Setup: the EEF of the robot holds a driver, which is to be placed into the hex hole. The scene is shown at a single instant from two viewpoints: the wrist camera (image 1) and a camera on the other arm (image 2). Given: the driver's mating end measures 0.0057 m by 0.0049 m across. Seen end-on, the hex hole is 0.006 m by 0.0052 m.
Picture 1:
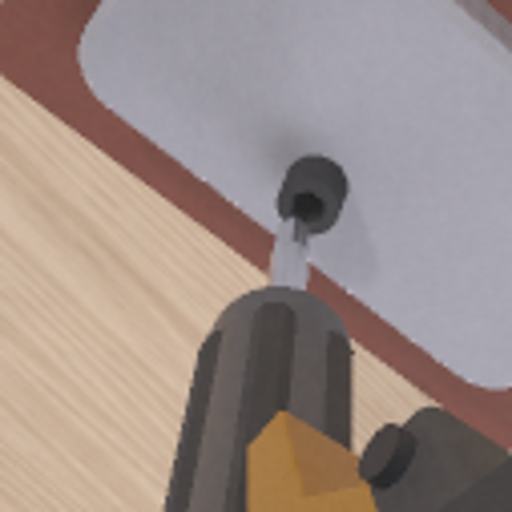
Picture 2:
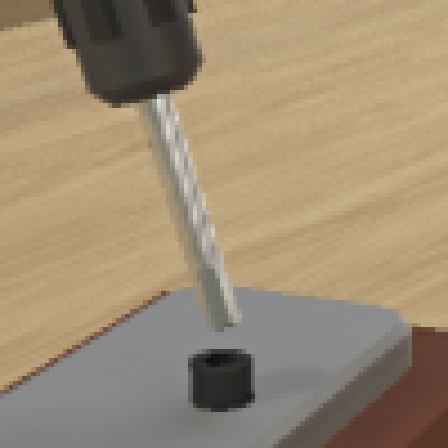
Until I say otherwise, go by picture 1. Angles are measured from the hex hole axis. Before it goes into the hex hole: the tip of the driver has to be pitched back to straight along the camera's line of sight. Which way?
Toward the lens
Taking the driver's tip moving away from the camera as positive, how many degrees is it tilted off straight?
15°
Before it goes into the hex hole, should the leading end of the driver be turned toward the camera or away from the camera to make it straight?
toward
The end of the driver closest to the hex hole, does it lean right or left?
It leans left.
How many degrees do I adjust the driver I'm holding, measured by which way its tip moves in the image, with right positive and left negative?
6°
